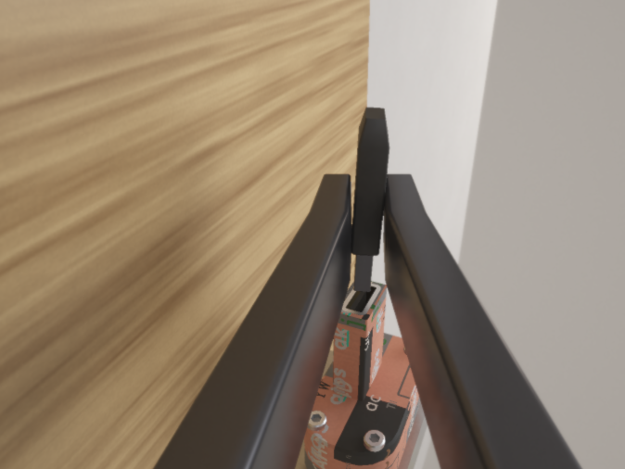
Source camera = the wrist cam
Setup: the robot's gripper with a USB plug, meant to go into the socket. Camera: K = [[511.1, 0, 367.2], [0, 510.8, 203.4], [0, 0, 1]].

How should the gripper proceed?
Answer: Turn the USB plug 20° clockwise, as seen from its tail end. Then guide it straight in.
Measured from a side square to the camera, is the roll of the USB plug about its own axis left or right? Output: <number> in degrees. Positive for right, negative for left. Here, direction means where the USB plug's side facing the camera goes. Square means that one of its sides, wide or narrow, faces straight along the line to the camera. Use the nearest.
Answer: 2
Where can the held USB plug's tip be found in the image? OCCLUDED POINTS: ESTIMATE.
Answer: (361, 278)
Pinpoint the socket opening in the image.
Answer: (361, 297)
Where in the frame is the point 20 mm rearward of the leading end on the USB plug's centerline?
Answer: (367, 215)
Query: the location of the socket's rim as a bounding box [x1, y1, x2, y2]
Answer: [344, 283, 377, 312]
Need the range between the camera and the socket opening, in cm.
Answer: 14.6 cm
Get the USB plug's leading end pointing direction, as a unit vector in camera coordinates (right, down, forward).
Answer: [-0.07, 0.89, 0.46]
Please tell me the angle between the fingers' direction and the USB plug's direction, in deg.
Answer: 94
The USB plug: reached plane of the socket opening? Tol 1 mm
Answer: No
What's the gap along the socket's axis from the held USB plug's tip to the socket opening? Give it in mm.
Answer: 6.5 mm
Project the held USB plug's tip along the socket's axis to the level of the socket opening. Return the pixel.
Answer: (361, 297)
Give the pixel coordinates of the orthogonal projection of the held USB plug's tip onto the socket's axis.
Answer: (362, 278)
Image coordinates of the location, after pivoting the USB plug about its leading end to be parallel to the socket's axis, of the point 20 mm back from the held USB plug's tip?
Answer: (364, 214)
